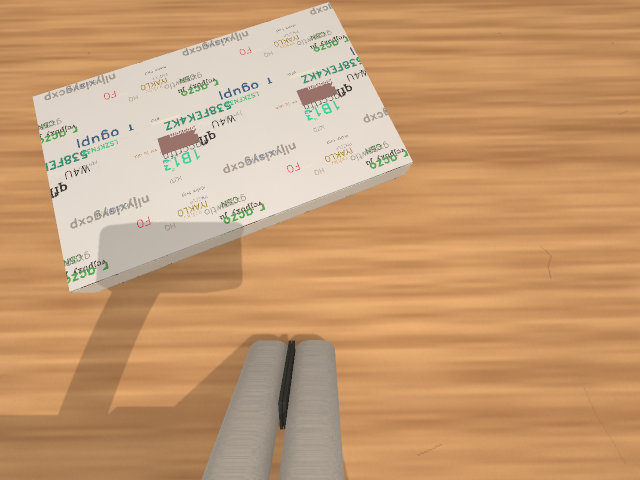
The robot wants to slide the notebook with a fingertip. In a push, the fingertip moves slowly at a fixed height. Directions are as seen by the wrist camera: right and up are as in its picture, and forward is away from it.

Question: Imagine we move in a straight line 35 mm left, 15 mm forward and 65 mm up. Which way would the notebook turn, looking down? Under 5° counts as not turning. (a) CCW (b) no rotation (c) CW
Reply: c

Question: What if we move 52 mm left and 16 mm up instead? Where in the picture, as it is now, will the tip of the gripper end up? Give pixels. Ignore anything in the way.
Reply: [140, 305]

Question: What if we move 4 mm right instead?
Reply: [304, 351]
